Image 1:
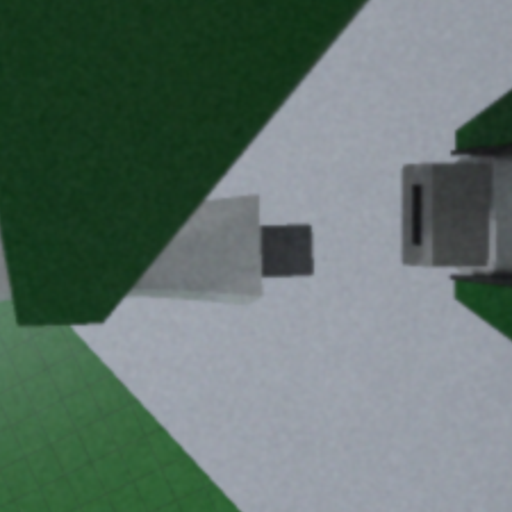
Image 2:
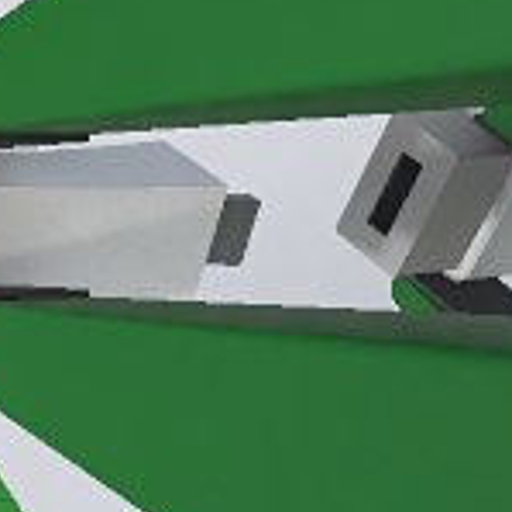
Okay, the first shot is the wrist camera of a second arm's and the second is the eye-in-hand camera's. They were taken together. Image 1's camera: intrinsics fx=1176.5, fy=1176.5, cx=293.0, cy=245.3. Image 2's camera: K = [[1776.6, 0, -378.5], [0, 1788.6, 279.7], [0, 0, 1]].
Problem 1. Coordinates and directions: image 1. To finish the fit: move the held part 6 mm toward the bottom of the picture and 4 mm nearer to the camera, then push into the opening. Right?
No. That move goes the wrong way. Swing the held part's tail end 11° nearer to the camera, pivoting on its tip. Roll it 10° clockwise, as seen from its tail end. Shift the held part 6 mm toward the top of the picture and 4 mm nearer to the camera. Then slide it straight in.
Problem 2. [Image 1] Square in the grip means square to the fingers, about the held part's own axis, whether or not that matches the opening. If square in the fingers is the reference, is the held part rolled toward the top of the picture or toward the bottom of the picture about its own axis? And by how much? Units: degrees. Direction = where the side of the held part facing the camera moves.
24° down
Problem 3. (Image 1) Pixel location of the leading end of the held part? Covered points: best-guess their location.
(312,250)
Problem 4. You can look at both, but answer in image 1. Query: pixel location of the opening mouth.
(416,214)
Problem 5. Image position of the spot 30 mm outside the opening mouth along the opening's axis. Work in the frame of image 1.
(252,214)
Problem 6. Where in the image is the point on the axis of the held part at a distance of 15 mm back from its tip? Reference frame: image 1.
(223,251)
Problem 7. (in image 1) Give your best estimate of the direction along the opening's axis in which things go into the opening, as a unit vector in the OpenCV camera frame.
[0.92, -0.01, 0.39]
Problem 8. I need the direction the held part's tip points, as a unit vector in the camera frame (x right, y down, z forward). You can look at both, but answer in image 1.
[0.98, -0.01, 0.20]
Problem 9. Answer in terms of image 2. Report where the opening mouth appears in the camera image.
(394,194)
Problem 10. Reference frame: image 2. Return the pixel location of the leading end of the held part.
(247,230)
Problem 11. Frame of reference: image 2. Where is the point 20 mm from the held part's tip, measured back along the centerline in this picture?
(102,224)
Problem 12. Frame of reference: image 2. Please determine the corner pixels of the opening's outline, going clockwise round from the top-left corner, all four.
(403,153), (421,166), (385,235), (368,221)
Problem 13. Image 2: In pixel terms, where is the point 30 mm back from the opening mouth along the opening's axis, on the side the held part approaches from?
(210,210)
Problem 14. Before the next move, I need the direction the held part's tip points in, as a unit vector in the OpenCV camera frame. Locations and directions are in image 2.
[0.95, 0.02, 0.30]
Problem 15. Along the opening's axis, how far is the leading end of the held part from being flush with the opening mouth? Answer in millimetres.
18 mm
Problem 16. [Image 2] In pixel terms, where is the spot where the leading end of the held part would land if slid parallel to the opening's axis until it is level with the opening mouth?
(353,220)
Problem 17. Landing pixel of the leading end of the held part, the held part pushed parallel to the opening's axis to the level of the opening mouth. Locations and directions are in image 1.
(407,249)
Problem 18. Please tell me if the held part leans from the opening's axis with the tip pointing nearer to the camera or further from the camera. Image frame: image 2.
Nearer
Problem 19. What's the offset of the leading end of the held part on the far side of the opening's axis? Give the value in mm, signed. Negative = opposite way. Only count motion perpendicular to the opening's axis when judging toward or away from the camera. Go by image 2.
6
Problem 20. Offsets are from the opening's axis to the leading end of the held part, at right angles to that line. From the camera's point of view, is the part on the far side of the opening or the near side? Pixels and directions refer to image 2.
The far side
